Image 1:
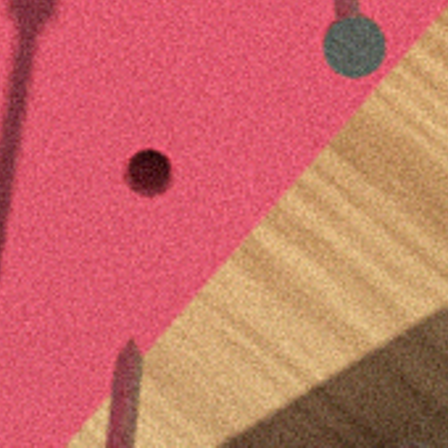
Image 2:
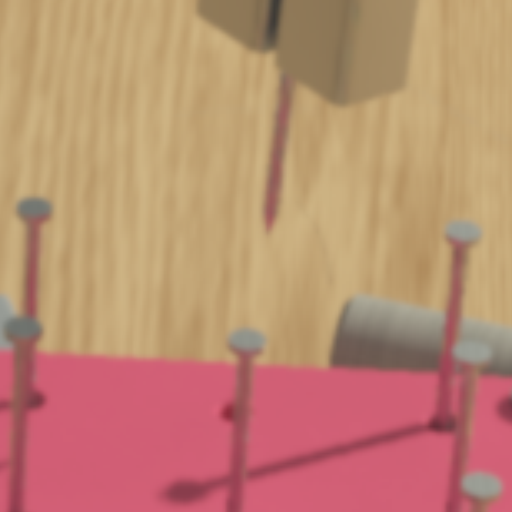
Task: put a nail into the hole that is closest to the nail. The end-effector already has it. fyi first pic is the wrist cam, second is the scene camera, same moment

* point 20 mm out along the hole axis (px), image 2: [245, 266]
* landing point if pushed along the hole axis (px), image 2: [254, 400]
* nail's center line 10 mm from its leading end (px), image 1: [122, 422]
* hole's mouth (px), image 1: [149, 171]
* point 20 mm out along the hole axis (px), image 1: [131, 274]
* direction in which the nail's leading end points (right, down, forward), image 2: [-0.09, 0.85, 0.53]
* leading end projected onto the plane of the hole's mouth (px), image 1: [152, 208]
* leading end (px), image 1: [131, 338]
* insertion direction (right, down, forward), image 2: [-0.04, 0.82, 0.57]
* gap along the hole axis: 23.1 mm
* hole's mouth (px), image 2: [234, 410]

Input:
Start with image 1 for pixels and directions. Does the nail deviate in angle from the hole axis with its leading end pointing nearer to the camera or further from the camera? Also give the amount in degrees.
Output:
3.9° nearer

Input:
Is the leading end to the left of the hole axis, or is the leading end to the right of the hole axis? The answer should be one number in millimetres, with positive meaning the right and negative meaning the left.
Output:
0.8

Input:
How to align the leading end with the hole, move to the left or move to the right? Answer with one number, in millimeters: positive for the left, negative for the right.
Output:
0.8

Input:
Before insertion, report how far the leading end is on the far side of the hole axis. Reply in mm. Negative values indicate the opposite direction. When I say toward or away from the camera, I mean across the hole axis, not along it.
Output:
3.2

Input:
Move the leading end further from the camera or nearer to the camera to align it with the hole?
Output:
nearer
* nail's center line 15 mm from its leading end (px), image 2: [283, 116]
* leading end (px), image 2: [267, 233]
